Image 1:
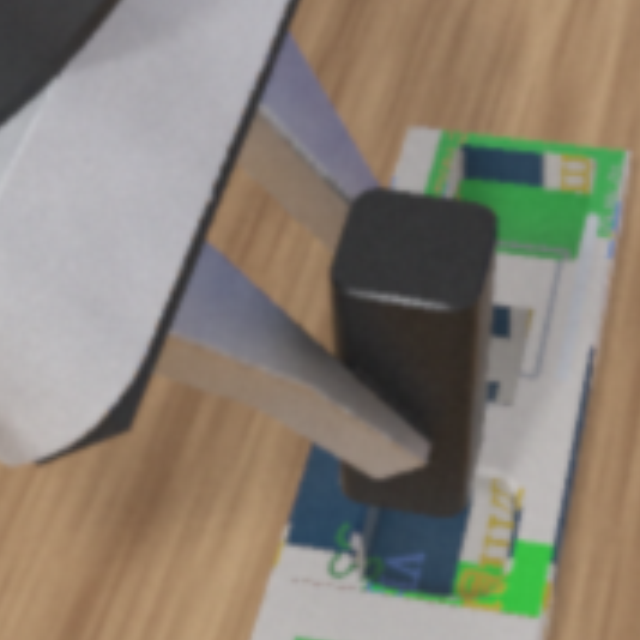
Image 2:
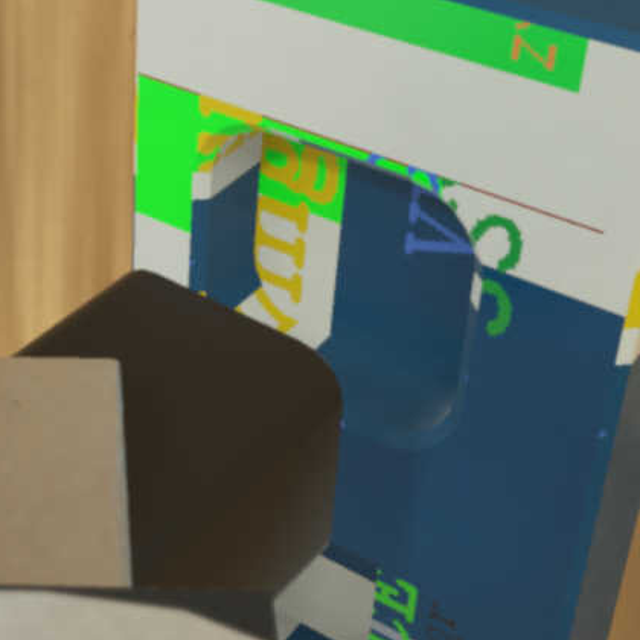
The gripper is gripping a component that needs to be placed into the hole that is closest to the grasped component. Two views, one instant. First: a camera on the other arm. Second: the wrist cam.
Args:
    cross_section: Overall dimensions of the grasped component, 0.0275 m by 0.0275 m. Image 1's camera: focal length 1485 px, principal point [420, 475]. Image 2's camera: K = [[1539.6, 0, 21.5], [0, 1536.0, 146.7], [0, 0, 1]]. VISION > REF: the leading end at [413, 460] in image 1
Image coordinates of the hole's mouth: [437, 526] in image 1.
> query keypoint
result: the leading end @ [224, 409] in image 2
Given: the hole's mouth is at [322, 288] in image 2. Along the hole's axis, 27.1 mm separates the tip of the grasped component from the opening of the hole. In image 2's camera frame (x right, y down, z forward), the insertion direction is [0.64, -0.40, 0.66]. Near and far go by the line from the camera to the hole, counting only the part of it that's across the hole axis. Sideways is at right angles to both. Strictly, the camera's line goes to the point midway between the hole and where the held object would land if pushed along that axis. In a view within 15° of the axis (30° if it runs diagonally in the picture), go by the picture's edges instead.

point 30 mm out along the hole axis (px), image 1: [432, 449]
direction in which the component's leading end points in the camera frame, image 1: [-0.01, 0.59, 0.81]
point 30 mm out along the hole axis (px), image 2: [175, 420]
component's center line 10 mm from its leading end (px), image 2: [164, 461]
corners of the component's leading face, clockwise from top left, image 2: [124, 258], [344, 361], [325, 563], [124, 449]
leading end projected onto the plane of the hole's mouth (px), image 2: [355, 289]
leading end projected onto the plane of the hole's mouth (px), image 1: [418, 529]
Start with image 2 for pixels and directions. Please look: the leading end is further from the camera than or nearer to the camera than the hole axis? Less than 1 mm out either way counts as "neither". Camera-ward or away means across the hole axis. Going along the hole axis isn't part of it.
nearer
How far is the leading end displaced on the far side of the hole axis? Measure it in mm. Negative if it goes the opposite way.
-3.5
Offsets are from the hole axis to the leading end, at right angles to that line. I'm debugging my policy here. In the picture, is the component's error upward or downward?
Downward
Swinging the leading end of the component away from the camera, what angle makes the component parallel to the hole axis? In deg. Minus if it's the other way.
+3
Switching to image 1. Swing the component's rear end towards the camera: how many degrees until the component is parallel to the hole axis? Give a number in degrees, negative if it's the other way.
+1
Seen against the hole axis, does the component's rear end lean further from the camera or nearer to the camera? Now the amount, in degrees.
1° further
